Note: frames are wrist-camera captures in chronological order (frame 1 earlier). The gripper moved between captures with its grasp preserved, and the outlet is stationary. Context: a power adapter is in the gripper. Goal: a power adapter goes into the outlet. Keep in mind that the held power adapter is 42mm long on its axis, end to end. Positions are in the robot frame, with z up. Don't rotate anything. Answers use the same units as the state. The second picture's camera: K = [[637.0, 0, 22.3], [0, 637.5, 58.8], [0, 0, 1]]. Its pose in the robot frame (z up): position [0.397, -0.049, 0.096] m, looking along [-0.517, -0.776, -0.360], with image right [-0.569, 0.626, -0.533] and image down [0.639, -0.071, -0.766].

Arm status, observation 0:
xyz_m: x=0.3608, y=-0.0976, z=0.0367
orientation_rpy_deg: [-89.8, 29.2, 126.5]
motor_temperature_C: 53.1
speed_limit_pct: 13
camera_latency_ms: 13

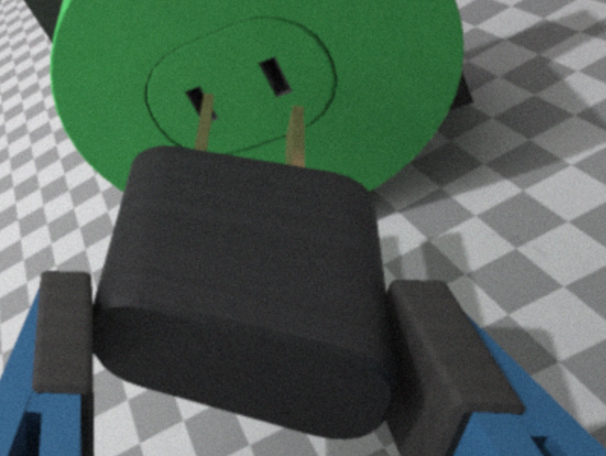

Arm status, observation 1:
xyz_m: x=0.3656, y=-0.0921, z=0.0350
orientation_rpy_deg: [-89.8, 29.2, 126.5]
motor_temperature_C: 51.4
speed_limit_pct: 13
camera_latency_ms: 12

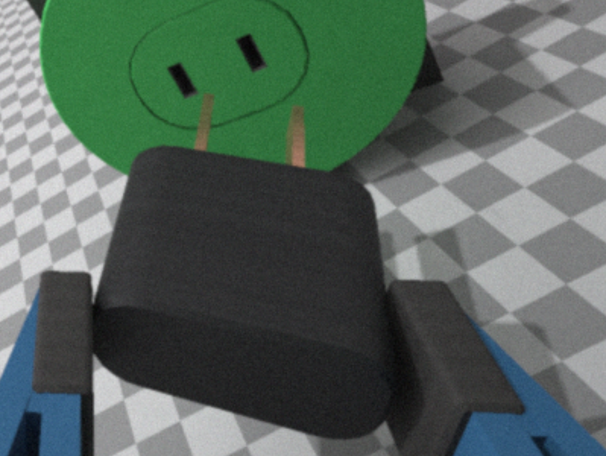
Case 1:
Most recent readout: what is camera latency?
12 ms

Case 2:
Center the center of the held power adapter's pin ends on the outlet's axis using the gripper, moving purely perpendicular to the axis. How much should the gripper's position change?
x=0.0019, y=-0.0033, z=0.0007

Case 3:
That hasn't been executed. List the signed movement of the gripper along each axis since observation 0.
x=0.0048, y=0.0055, z=-0.0017
